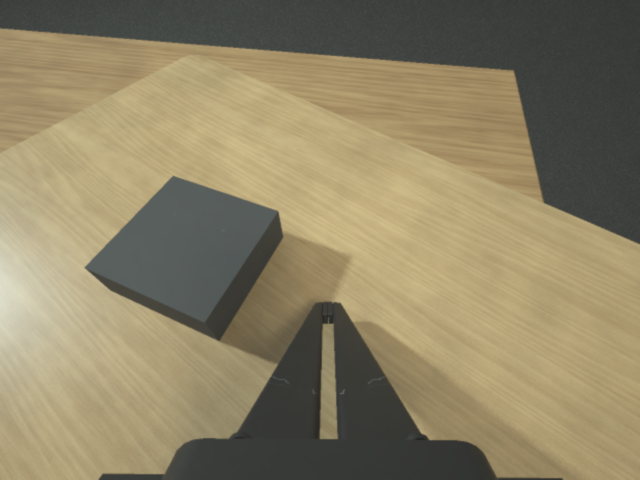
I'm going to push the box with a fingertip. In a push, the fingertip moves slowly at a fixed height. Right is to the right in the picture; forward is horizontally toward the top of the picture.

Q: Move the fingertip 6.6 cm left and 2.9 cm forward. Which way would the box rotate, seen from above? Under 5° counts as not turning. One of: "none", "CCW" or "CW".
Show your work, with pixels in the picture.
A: The push goes from (327, 306) to (211, 260).
In the picture, it goes mostly left.
The center of mass is at (194, 250). Projected to the push's height, it's at (196, 254).
The push's line passes through the center of mass.
Pushing left, through the center of mass, slides it with almost no turn.
Answer: none

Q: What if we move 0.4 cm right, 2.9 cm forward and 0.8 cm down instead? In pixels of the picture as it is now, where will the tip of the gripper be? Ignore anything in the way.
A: (333, 264)

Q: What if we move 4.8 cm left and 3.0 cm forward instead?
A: (243, 257)
